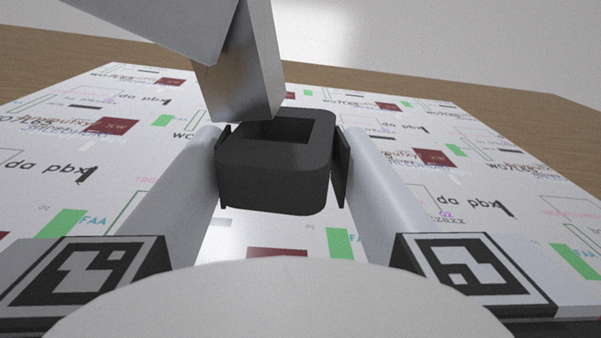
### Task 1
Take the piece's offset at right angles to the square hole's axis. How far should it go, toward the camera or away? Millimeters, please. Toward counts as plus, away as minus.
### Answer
+9 mm

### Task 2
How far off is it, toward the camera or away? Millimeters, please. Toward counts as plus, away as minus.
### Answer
-9 mm

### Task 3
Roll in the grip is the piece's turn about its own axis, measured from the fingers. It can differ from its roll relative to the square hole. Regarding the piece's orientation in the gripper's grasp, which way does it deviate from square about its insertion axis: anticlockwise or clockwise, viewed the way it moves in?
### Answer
Clockwise

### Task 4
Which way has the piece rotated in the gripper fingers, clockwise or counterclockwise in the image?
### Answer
Clockwise

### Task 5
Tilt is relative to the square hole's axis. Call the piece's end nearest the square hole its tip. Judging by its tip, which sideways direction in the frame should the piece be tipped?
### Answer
Left

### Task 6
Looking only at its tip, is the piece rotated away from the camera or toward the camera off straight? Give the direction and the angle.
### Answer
Away from the camera, 3.3°

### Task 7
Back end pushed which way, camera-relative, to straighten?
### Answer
Away from the camera.

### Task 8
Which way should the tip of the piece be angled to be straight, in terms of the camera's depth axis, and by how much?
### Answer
Toward the camera, 3.3°

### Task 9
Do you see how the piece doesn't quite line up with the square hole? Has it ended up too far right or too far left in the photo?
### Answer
It's ended up too far left.

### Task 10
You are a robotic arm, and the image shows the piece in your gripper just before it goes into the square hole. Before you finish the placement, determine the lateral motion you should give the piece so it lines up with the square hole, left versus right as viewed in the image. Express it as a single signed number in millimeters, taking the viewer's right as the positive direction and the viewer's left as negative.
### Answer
+10 mm

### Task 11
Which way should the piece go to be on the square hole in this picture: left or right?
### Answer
right
